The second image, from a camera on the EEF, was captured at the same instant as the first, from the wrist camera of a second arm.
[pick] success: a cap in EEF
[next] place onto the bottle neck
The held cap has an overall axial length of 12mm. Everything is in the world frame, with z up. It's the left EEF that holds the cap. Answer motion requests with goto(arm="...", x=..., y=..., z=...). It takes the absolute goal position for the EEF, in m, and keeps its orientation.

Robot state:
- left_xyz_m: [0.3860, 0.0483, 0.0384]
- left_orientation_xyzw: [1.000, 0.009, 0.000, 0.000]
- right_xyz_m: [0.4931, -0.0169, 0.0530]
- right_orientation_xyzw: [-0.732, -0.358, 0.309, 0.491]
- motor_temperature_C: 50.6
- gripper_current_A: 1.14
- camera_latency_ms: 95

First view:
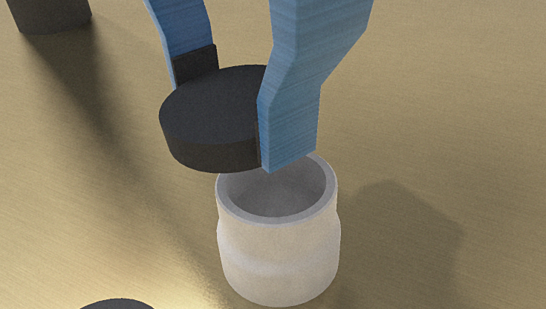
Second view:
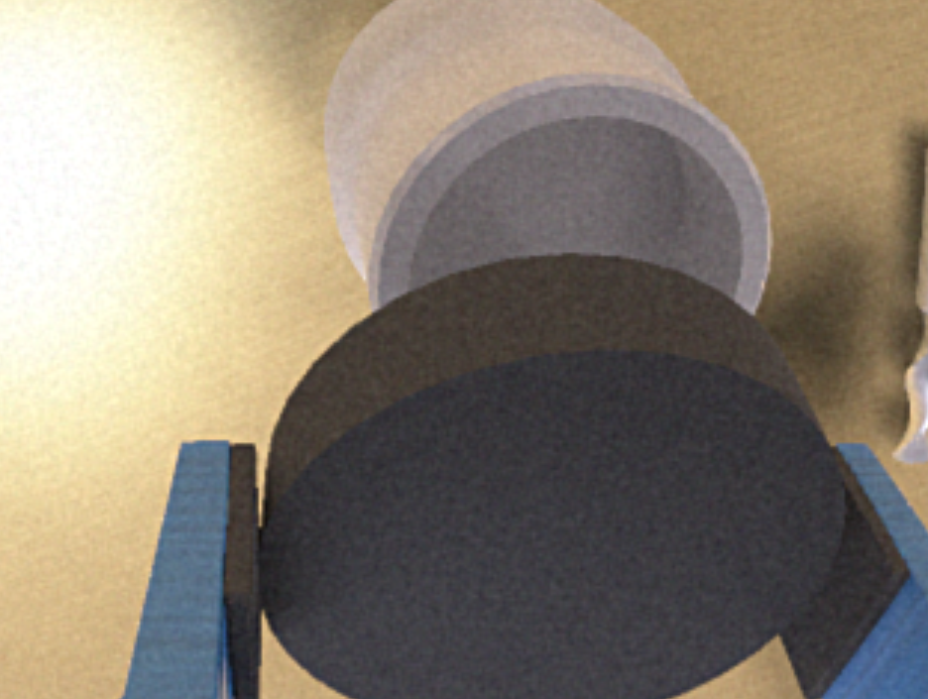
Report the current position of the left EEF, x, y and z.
[0.3860, 0.0483, 0.0384]
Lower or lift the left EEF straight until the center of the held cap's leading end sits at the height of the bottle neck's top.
goto(arm="left", x=0.3860, y=0.0483, z=0.0131)
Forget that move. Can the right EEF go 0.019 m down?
goto(arm="right", x=0.4931, y=-0.0169, z=0.0340)
